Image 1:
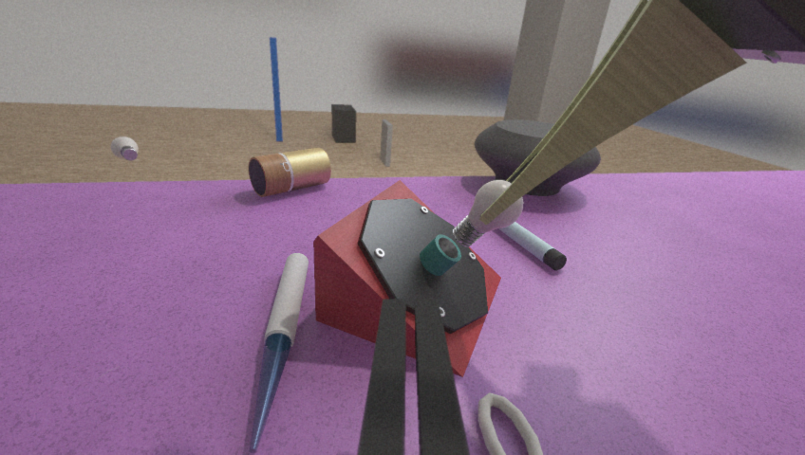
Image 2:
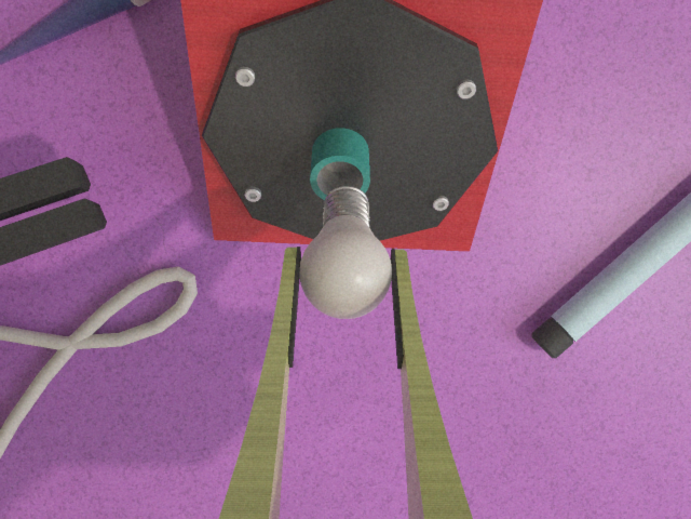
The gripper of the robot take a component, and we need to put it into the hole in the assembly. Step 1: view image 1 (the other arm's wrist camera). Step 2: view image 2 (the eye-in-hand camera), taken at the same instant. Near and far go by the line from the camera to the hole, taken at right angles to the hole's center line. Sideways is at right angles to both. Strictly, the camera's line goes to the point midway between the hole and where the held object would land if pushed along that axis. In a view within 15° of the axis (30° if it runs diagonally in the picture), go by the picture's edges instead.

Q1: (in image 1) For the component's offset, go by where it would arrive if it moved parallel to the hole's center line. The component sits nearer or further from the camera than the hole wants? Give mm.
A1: Further, 2 mm.
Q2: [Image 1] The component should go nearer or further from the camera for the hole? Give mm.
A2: Nearer, 2 mm.
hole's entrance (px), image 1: (448,247)
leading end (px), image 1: (461,237)
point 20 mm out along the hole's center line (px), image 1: (475,222)
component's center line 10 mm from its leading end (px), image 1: (475,225)
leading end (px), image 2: (346,202)
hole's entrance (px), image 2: (340,180)
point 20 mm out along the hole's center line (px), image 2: (339,230)
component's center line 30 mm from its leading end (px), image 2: (345,287)
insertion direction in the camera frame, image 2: [0.00, -0.72, 0.70]
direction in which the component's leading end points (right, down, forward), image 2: [0.01, -0.72, 0.70]
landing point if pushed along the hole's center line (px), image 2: (346,183)
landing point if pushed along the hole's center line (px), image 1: (450,247)
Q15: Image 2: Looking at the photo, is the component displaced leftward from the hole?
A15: No
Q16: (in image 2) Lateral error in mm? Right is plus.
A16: 2 mm
